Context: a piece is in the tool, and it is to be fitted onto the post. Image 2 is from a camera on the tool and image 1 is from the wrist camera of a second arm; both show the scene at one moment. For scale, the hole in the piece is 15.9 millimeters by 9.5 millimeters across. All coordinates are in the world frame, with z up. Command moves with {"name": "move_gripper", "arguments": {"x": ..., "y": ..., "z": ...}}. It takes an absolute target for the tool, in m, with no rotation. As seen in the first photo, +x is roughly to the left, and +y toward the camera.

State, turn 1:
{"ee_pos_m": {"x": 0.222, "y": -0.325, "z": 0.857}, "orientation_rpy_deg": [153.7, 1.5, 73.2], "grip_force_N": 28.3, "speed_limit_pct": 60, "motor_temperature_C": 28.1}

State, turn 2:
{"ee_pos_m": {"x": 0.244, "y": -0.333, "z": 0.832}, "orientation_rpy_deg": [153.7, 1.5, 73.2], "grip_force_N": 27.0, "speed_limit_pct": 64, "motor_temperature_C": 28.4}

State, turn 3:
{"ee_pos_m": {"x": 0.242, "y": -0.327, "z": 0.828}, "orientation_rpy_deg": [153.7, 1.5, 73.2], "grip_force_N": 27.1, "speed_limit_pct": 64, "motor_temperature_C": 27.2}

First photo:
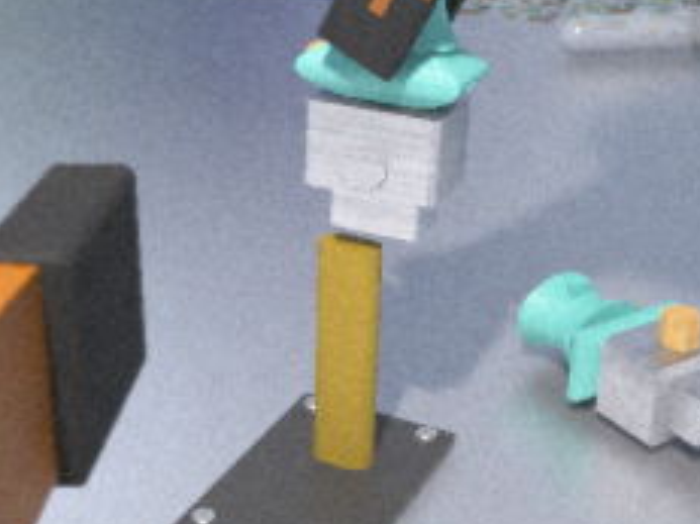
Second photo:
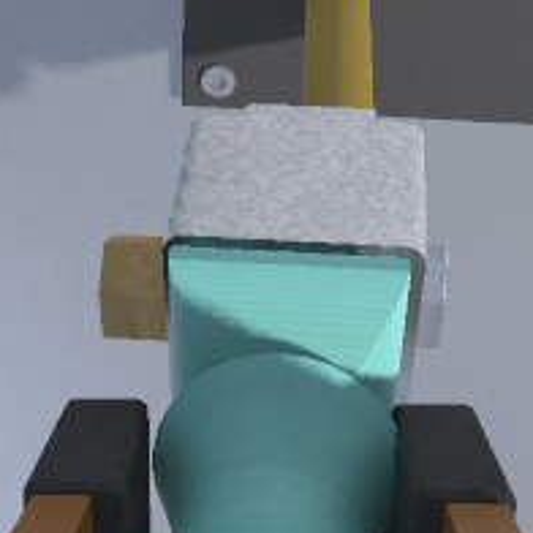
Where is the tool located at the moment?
{"x": 0.242, "y": -0.327, "z": 0.828}

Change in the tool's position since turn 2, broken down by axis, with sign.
{"x": -0.002, "y": 0.006, "z": -0.004}

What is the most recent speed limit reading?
64%
